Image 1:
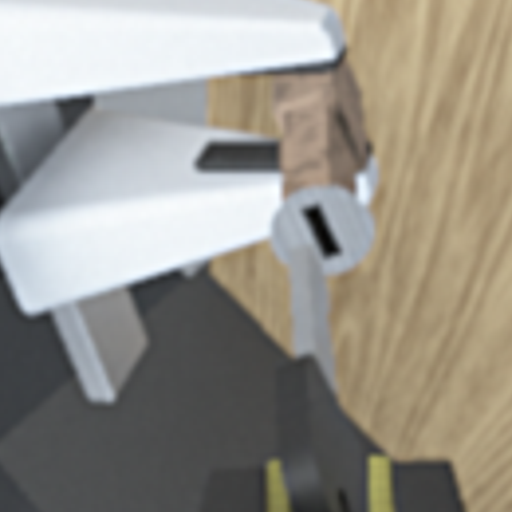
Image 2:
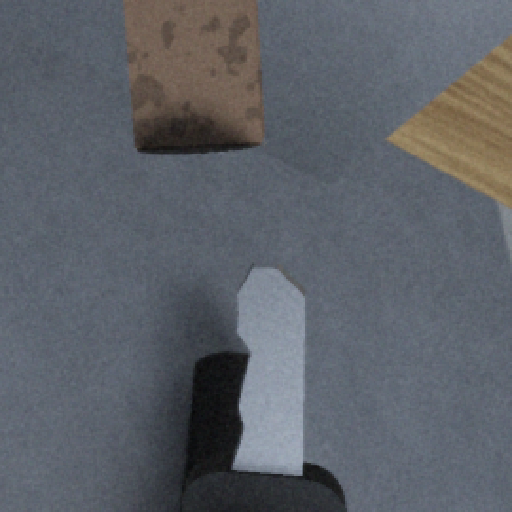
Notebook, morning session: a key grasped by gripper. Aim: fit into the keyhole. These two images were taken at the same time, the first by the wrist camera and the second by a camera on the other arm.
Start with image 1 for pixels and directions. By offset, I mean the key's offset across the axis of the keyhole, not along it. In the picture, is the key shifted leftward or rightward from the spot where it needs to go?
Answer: It's shifted leftward.

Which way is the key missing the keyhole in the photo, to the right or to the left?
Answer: It's missing it to the left.

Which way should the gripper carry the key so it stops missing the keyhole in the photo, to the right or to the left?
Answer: It should carry it to the right.

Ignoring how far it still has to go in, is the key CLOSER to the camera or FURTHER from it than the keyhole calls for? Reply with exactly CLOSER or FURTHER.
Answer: CLOSER

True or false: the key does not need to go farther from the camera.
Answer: False

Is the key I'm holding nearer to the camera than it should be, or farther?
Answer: It's nearer than it should be.

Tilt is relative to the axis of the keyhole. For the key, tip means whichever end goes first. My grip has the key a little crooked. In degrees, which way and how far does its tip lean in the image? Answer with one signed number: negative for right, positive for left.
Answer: 3°

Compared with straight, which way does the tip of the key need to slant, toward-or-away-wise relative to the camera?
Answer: Away from the camera

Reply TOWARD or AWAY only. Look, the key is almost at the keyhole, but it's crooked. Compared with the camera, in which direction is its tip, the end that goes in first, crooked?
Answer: TOWARD

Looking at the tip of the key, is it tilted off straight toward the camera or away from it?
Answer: Toward
